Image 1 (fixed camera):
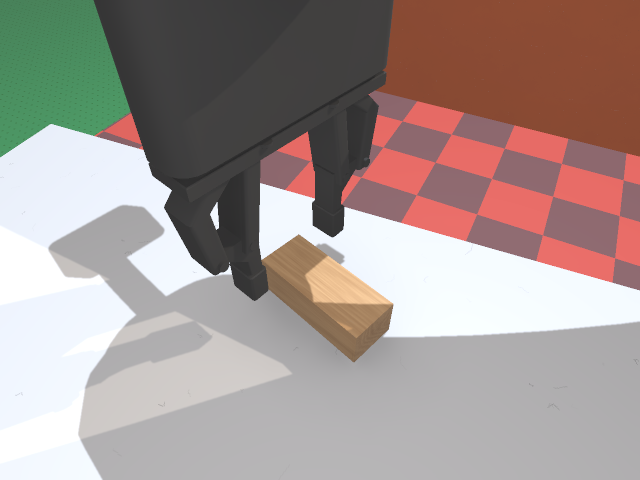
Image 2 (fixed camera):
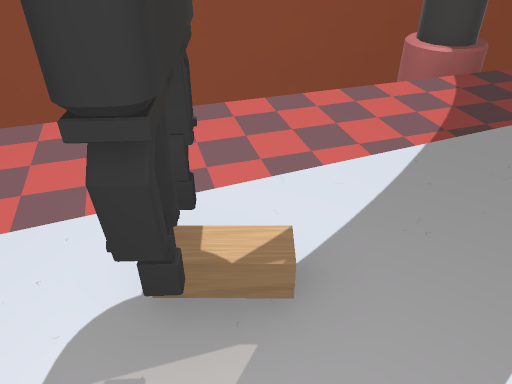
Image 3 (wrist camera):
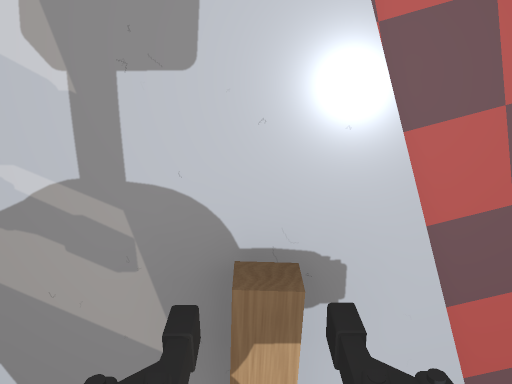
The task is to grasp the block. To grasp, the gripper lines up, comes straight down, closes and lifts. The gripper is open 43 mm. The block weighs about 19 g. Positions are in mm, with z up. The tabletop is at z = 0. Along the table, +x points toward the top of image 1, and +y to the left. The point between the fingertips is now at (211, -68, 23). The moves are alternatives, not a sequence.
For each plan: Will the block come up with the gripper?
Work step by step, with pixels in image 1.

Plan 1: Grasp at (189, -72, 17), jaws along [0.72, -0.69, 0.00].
Open fingertips: (264, 329) and (331, 274)
Their height above the table: 17 mm
Way in: a finger hits the block at (343, 276).
Answer: No

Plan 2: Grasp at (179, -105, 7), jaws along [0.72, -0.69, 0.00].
Open fingertips: (338, 360) and (398, 302)
Their height above the table: 7 mm
Way in: clear.
The fingers overlap it by 13 mm from their tips.
Width at the pads: 24 mm
Once gripped, the pads press on it head-on.
Weight: about 19 g
Center of mass: (324, 294), 28 mm horizontally from the middle of where it's gripped
The pads can hold that.
Answer: Yes

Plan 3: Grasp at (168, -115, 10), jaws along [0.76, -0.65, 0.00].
Open fingertips: (366, 384) and (422, 318)
Their height above the table: 10 mm
Way in: clear.
Between the pads: nothing. They close 5 mm to the side of it.
Answer: No

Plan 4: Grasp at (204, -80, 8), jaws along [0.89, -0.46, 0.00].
Open fingertips: (294, 319) and (335, 258)
Their height above the table: 8 mm
Way in: clear.
The fingers overlap it by 13 mm from their tips.
Width at the pads: 29 mm
Once gripped, the pads press on it about 5° from head-on.
Weight: about 19 g
Center of mass: (324, 294), 7 mm horizontally from the middle of where it's gripped
The pads can hold that.
Answer: Yes

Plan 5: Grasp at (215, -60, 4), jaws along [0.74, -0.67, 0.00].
Open fingertips: (246, 300) and (306, 252)
Their height above the table: 4 mm
Way in: clear.
The fingers overlap it by 17 mm from their tips.
Width at the pads: 24 mm
Once gripped, the pads press on it head-on.
Weight: about 19 g
Center of mass: (324, 294), 29 mm horizontally from the middle of where it's gripped
The pads can hold that.
Answer: Yes

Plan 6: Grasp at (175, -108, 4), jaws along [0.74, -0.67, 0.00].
Open fingertips: (348, 374) and (405, 313)
Their height above the table: 4 mm
Way in: clear.
The fingers overlap it by 17 mm from their tips.
Width at the pads: 24 mm
Once gripped, the pads press on it head-on.
Weight: about 19 g
Center of mass: (324, 294), 30 mm horizontally from the middle of where it's gripped
The pads can hold that.
Answer: Yes

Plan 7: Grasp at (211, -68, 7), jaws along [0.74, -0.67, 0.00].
Open fingertips: (262, 302) and (321, 253)
Their height above the table: 7 mm
Way in: clear.
The fingers overlap it by 13 mm from their tips.
Width at the pads: 24 mm
Once gripped, the pads press on it head-on.
Weight: about 19 g
Center of mass: (324, 294), 21 mm horizontally from the middle of where it's gripped
The pads can hold that.
Answer: Yes

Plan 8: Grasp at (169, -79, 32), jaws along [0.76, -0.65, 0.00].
Open fingertips: (275, 355) and (346, 287)
Their height above the table: 32 mm
Way in: clear.
Between the pads: nothing. They close 11 mm short of it.
Answer: No
